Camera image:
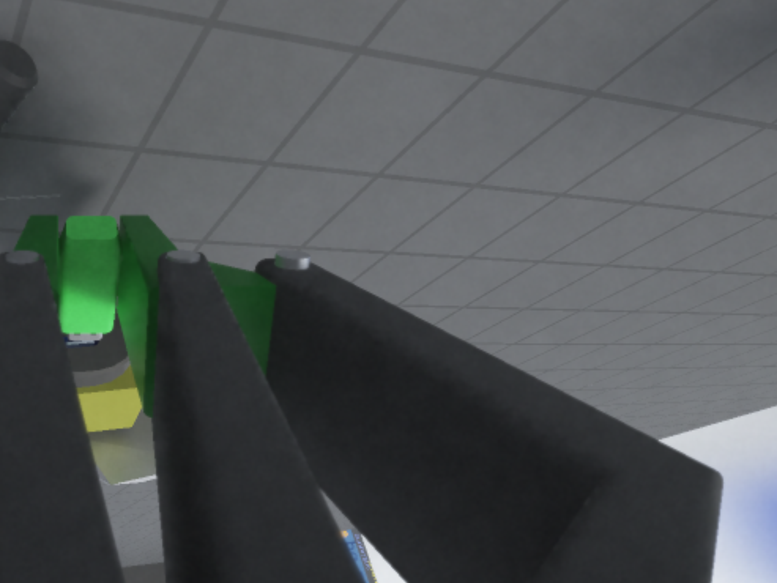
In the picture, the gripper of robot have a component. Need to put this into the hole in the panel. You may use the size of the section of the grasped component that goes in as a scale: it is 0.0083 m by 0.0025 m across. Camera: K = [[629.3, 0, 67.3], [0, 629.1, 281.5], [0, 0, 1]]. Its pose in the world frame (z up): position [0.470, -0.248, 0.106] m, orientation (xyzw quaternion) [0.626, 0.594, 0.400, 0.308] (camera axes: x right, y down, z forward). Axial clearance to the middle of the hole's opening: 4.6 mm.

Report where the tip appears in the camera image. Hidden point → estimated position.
(84, 336)
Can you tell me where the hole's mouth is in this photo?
(80, 340)
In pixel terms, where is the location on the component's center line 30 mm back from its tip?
(89, 258)
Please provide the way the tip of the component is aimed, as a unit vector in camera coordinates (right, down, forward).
[-0.01, 0.57, 0.82]
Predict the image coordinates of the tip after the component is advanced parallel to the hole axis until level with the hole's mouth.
(82, 344)
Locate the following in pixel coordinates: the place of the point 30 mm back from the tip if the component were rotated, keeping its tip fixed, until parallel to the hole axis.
(98, 269)
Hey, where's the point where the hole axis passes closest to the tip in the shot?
(82, 332)
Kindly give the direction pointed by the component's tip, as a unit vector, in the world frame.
[1.00, 0.00, 0.09]
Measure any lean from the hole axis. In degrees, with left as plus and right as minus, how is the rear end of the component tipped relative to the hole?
+4°
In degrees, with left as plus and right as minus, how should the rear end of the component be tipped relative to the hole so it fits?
-4°
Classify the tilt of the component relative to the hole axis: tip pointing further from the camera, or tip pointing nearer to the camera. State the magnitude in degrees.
nearer, 4°
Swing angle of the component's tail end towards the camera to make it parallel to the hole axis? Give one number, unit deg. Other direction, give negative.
4
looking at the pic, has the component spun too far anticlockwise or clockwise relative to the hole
clockwise
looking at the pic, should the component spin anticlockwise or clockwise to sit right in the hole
anticlockwise
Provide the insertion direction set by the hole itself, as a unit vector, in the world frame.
[1.00, -0.04, 0.00]
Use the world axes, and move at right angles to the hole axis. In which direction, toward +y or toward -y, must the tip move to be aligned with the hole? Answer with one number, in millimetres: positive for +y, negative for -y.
-0.4
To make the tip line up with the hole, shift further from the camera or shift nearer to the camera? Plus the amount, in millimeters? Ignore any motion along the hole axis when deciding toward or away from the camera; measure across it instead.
further, 0.8 mm
